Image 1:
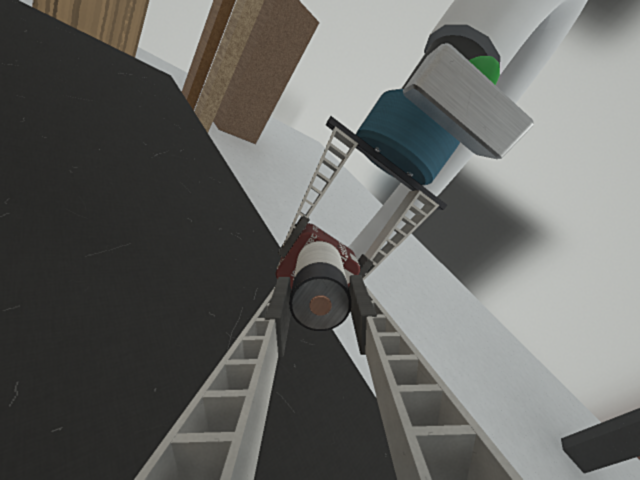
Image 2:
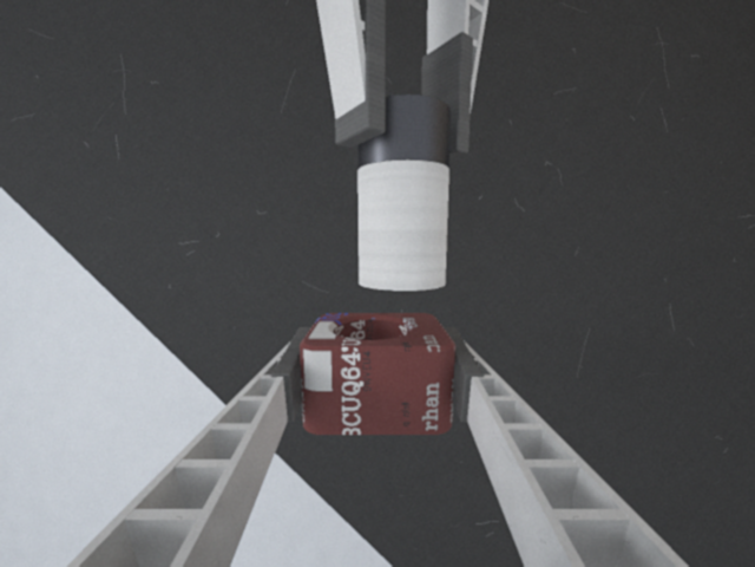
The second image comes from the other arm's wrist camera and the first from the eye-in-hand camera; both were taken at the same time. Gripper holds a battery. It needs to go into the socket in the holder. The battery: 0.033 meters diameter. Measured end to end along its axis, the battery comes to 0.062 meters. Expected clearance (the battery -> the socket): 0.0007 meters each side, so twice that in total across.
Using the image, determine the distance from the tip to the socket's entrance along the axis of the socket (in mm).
22.0 mm
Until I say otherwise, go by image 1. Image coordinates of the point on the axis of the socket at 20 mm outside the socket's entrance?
(320, 286)
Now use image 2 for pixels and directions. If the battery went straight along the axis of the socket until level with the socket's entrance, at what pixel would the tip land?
(400, 338)
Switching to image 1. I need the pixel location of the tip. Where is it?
(319, 262)
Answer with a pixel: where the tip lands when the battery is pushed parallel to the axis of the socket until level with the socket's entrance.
(319, 252)
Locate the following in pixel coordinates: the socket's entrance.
(319, 275)
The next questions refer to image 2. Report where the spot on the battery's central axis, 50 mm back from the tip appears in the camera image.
(403, 147)
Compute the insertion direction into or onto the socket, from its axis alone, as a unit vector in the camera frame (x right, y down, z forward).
[0.00, 0.99, 0.15]
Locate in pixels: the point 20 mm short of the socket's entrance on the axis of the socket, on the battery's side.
(370, 282)
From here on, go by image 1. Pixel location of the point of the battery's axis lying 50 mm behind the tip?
(320, 294)
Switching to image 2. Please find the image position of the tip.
(401, 283)
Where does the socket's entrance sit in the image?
(370, 325)
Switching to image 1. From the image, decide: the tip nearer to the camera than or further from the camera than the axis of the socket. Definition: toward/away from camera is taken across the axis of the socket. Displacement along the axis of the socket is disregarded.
Nearer
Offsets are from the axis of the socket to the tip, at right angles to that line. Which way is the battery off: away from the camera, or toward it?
toward
